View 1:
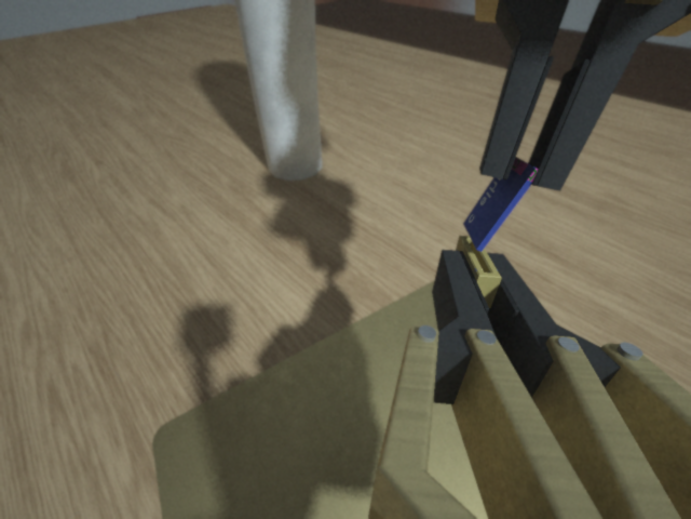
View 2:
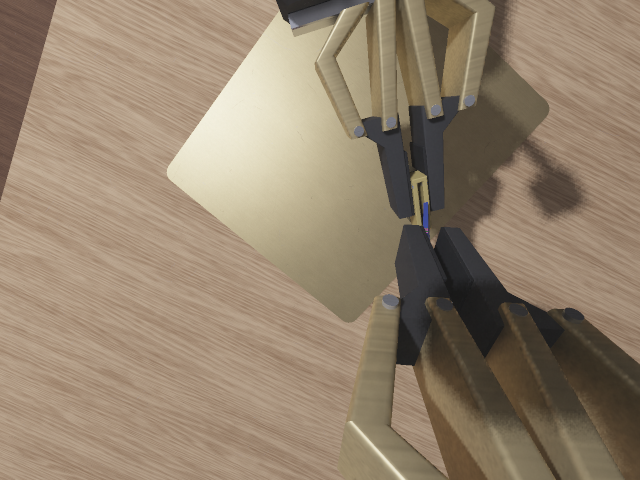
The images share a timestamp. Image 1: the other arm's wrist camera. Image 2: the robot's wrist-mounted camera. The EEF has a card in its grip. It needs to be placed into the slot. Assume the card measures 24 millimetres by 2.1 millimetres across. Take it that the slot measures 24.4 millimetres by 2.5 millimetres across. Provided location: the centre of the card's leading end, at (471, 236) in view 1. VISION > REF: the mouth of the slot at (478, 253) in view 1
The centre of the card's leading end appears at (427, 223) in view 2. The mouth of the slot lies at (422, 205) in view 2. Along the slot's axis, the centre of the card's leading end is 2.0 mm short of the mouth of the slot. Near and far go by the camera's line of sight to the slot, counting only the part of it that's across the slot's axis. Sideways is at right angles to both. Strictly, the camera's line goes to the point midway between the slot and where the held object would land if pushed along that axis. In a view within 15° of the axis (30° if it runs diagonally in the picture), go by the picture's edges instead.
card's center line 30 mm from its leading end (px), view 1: (520, 166)
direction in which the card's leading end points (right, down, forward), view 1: [-0.37, 0.78, 0.50]
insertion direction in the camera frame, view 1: [-0.03, 0.84, 0.53]
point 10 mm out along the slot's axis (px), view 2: (429, 211)
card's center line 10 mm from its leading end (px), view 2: (426, 232)
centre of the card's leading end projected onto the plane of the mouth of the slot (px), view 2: (425, 221)
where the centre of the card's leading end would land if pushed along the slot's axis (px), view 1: (469, 241)
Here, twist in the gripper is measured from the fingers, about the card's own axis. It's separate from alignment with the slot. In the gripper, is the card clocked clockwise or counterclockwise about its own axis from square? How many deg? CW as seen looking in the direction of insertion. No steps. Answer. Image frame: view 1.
counterclockwise, 15.4 deg
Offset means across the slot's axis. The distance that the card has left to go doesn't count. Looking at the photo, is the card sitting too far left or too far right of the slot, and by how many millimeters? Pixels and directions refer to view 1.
Too far left, 4 mm
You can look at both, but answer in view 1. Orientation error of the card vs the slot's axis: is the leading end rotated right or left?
left
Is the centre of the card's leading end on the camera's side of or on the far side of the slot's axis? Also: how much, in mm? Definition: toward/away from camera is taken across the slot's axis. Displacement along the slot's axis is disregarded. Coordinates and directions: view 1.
far side, 9 mm
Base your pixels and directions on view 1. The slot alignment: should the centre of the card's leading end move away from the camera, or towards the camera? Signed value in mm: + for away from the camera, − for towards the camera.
-9
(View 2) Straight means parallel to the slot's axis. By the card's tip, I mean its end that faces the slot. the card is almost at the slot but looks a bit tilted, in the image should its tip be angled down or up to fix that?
its tip should be angled down.
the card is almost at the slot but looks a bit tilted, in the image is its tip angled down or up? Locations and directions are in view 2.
its tip is angled up.
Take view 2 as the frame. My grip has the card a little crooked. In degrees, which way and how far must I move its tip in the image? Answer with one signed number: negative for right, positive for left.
18.8°
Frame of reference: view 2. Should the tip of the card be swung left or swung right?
It should be swung left.
